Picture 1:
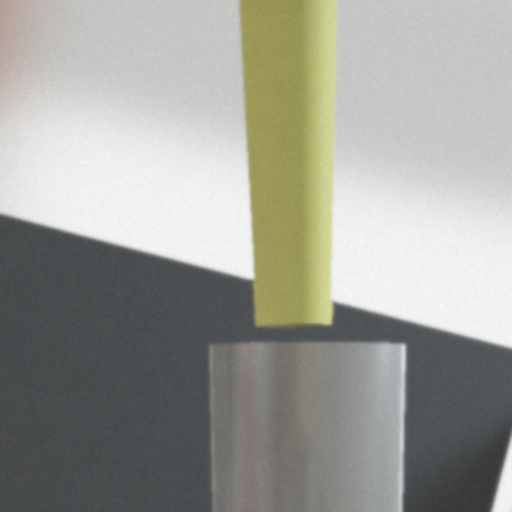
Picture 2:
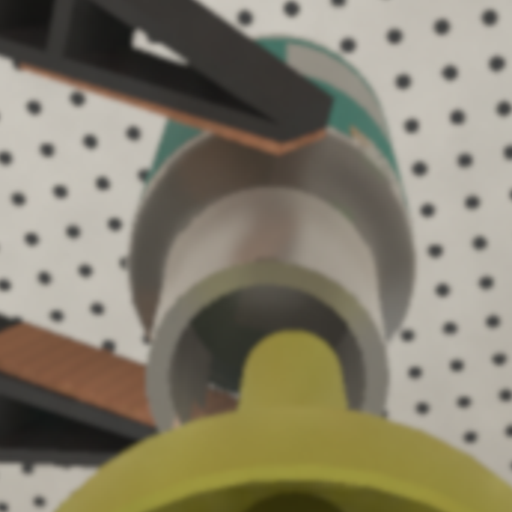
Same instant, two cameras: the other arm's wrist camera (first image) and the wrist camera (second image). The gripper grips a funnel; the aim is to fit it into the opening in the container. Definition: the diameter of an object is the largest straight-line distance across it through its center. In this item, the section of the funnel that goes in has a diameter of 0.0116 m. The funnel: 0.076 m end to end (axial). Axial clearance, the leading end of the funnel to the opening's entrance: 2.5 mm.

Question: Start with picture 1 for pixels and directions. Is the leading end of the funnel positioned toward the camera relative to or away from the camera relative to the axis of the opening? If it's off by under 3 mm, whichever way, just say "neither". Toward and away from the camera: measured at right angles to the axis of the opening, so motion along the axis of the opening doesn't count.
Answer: neither

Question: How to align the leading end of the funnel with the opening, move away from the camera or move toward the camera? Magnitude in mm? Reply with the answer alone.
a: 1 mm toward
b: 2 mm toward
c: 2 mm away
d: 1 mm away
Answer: b
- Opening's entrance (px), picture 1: (307, 345)
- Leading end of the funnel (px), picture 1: (293, 325)
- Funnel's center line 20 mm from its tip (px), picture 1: (290, 151)
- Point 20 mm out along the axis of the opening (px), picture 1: (307, 170)
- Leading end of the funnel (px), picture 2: (292, 378)
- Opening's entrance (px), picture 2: (267, 381)
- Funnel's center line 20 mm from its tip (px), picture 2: (292, 448)
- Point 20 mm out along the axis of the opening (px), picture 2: (264, 453)
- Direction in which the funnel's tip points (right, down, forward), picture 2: [0.02, -0.42, 0.91]
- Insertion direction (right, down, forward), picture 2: [0.02, -0.43, 0.90]
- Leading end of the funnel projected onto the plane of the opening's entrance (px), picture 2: (292, 370)
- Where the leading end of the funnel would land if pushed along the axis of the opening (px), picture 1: (293, 345)

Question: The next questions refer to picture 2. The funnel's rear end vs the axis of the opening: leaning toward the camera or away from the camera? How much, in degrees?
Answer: Toward, 1 degree
